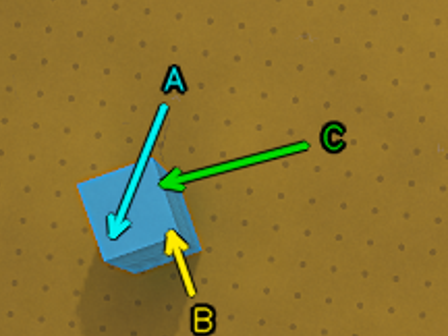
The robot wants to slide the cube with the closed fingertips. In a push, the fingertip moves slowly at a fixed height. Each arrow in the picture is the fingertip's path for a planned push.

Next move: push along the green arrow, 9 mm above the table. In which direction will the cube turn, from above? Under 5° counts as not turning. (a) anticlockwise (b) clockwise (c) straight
a
